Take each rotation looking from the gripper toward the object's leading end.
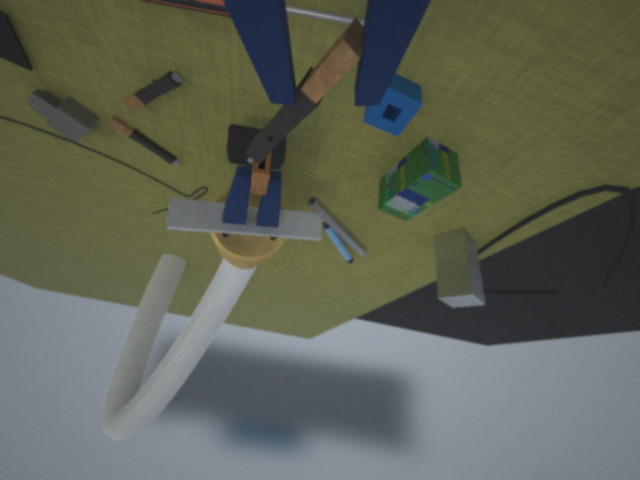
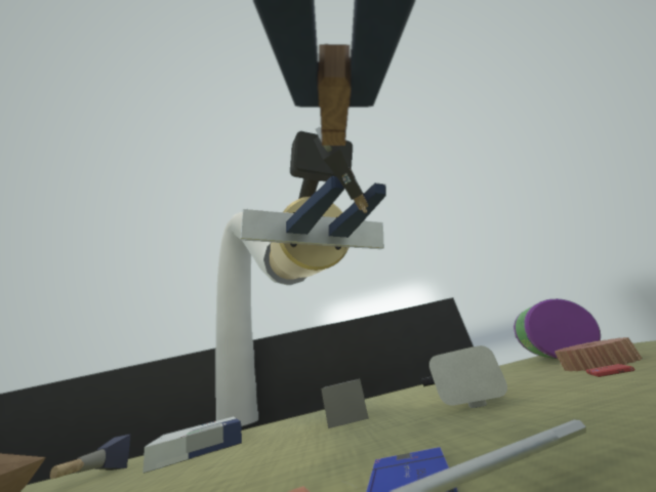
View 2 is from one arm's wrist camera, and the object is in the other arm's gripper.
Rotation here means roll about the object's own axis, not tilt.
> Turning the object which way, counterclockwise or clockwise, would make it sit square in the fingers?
counterclockwise
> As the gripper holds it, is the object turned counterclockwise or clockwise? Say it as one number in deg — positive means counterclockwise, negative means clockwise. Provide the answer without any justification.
-24
